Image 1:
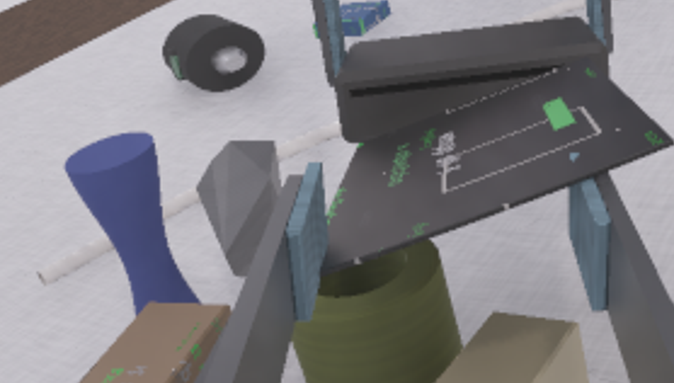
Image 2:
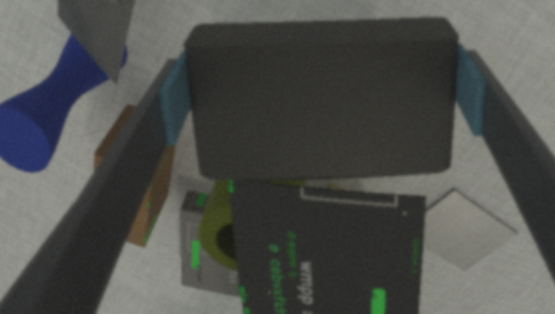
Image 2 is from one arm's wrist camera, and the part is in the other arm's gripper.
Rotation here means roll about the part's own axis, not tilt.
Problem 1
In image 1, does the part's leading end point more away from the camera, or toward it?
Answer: Away
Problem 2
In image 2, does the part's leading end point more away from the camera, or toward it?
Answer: Toward
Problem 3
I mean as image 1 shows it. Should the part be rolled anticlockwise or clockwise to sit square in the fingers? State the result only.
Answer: Clockwise
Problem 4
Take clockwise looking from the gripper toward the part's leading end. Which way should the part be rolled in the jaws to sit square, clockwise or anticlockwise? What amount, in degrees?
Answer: 19 degrees clockwise
